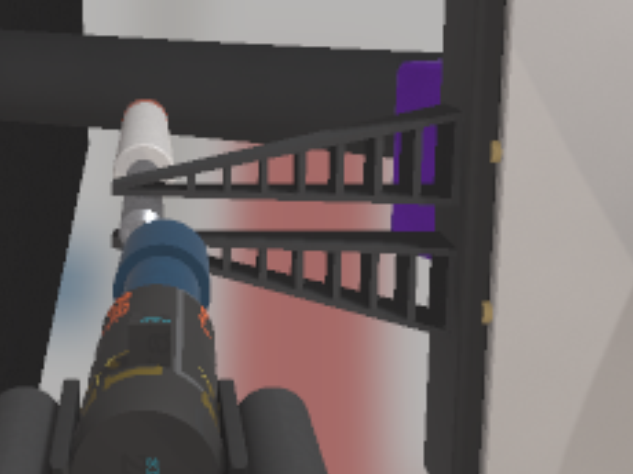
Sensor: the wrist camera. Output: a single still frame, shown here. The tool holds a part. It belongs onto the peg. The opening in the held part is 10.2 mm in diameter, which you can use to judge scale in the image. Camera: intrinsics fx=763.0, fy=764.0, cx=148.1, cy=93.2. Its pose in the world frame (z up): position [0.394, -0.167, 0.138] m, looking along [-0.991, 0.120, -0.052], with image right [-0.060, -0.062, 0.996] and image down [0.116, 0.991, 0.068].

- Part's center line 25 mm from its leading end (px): (159,314)
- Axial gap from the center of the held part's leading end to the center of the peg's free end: 12.7 mm

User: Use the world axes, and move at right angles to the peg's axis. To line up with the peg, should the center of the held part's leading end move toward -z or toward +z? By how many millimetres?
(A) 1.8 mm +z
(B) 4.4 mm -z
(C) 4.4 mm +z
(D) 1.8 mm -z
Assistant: B

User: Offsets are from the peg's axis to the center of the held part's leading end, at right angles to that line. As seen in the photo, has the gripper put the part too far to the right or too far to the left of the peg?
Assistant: It has put it too far to the right.
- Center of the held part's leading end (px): (164,261)

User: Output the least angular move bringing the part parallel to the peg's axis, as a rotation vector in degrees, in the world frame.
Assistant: [0, -3, 0]
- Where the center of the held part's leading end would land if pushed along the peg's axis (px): (163,240)
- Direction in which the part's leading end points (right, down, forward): [0.05, -0.11, 0.99]
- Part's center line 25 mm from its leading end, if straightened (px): (167,315)

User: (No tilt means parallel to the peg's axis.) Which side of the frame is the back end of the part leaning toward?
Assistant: Left

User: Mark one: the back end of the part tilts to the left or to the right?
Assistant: left
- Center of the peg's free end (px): (142,234)

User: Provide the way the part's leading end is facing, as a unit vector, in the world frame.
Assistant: [-1.00, 0.00, -0.01]

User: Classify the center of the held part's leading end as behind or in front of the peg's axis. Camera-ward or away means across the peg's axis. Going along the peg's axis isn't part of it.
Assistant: Behind

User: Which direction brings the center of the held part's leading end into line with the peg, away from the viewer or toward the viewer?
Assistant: Toward

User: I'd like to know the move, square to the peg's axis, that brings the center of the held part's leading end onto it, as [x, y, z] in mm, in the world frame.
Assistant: [0.3, -1.0, -4.4]
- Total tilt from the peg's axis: 3 degrees
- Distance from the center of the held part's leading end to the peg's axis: 4.5 mm
